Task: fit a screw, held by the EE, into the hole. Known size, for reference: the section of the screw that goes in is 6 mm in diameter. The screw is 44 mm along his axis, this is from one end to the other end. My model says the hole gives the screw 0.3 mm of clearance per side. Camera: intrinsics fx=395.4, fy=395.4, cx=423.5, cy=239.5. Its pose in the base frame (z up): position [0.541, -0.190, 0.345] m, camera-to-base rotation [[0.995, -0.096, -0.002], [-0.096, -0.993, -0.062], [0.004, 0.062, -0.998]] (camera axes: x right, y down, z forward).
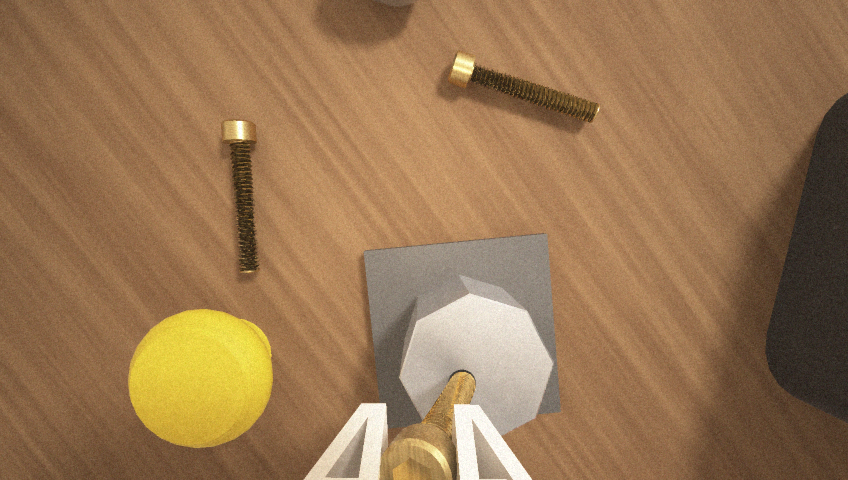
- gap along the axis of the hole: 2 mm
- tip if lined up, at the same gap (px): x=462, y=387
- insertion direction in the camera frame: [0.00, -0.06, 1.00]
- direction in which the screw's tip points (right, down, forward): [0.23, 0.10, 0.97]

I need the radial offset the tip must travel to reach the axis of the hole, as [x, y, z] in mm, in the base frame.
[-0.1, -0.6, 0.0]

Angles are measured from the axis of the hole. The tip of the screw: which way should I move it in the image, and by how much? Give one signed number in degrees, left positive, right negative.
11°

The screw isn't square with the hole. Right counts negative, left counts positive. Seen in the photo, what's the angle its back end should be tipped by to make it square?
-11°
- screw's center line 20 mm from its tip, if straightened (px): x=474, y=433
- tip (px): x=462, y=384
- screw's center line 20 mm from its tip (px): x=447, y=413

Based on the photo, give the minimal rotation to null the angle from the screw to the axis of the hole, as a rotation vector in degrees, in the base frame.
[10, 13, 0]
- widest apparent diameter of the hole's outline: 28 px
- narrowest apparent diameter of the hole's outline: 27 px

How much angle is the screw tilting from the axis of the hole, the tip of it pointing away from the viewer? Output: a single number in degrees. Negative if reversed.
12

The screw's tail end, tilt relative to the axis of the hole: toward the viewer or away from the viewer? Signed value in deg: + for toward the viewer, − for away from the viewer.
12

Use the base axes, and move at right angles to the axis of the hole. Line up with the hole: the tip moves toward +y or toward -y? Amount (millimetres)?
1 mm -y
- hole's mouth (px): x=461, y=383
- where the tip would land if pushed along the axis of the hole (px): x=462, y=381
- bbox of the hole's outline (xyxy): [447, 369, 476, 397]
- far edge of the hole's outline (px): x=465, y=396
